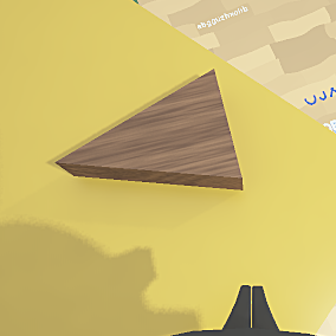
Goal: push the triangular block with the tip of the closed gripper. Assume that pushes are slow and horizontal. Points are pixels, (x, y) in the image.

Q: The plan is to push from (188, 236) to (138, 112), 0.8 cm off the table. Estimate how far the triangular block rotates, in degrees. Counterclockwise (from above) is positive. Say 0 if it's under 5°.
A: -44
